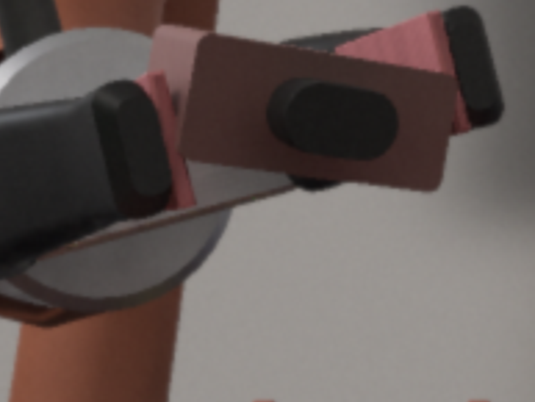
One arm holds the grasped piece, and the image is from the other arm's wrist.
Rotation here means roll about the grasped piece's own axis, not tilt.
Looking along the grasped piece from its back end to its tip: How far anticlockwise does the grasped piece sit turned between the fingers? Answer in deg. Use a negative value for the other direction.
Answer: 21
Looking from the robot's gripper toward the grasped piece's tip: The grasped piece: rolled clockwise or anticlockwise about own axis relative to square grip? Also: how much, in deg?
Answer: anticlockwise, 21 degrees
